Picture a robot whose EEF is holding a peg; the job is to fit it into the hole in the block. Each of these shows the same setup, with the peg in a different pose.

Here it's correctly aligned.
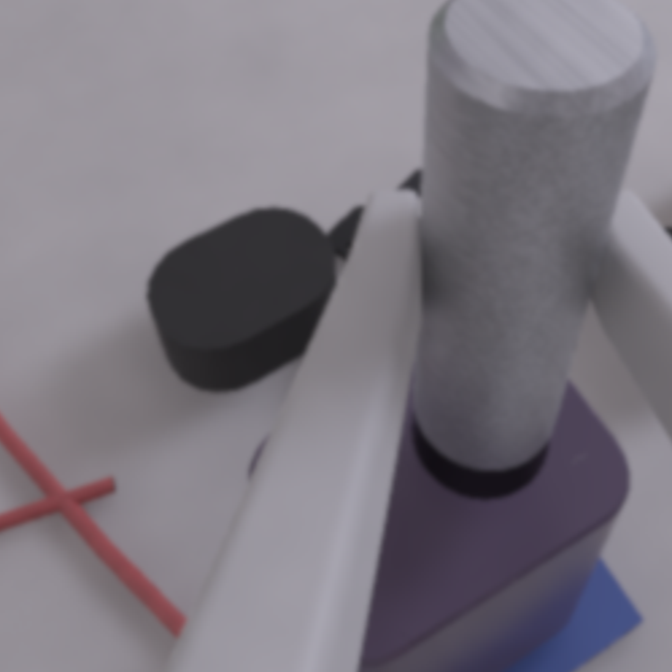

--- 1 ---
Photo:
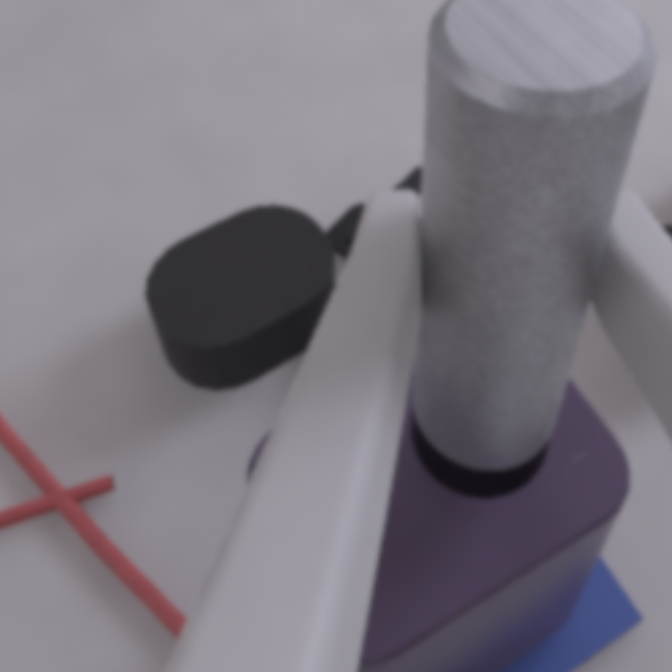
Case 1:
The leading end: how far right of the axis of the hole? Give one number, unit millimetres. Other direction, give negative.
0.1
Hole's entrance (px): (479, 428)
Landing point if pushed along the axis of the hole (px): (480, 427)

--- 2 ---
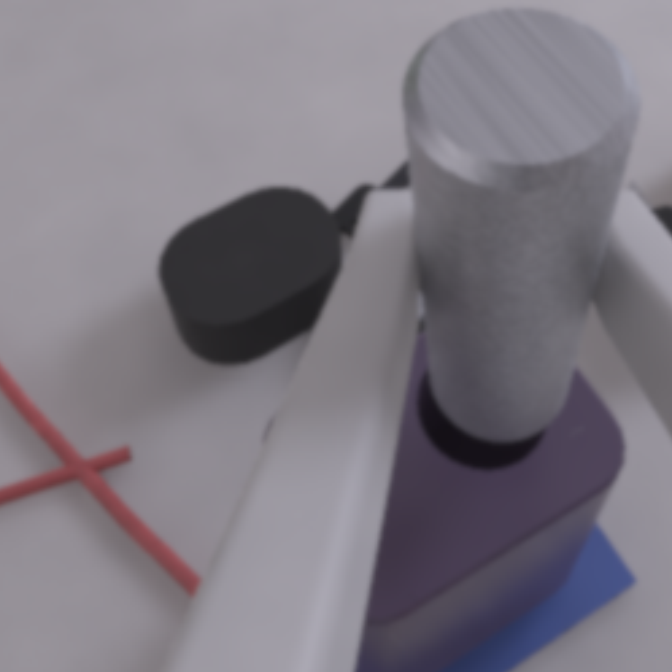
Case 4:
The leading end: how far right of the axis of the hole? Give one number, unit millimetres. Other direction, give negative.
2.1
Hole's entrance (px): (482, 403)
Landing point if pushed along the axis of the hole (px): (492, 404)

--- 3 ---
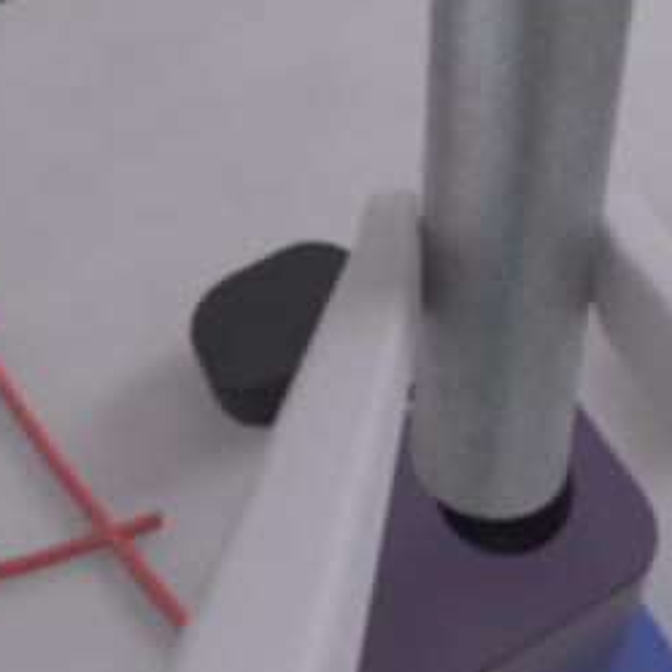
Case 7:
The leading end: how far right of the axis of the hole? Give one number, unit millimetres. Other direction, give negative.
-3.0
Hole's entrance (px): (502, 481)
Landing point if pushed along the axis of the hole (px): (486, 509)
